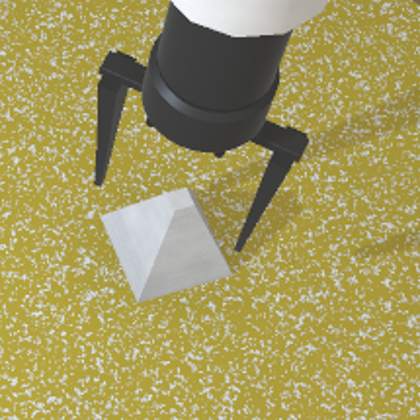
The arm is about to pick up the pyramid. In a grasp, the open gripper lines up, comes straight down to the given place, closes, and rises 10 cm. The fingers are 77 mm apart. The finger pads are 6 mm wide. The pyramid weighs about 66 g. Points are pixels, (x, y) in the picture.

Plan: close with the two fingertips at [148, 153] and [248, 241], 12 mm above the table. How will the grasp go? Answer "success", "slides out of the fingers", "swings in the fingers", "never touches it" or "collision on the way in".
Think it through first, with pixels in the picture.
Way in: clear.
The fingers overlap it by 5 mm from their tips.
They meet a corner or a slope.
That's too steep for friction to hold.
Answer: slides out of the fingers
